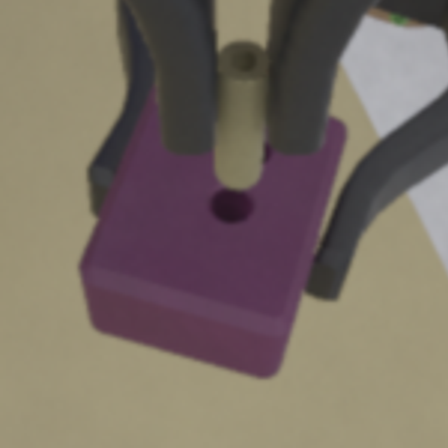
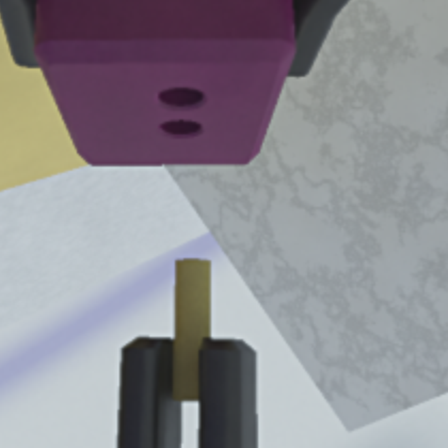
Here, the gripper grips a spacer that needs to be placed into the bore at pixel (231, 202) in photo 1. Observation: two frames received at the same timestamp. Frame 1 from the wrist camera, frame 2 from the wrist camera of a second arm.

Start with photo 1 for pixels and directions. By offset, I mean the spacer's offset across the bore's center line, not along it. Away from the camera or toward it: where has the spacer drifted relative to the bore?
Toward it

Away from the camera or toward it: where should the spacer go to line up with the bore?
Away from it
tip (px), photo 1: (238, 169)
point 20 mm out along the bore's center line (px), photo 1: (238, 132)
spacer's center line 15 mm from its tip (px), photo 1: (241, 107)
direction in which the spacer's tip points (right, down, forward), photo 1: [-0.06, 0.38, 0.92]
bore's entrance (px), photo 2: (180, 129)
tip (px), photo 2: (193, 261)
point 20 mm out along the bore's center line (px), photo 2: (181, 237)
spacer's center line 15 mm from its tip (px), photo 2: (192, 345)
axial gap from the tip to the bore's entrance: 23 mm
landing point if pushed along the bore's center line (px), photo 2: (191, 146)
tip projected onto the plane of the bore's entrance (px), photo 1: (229, 245)
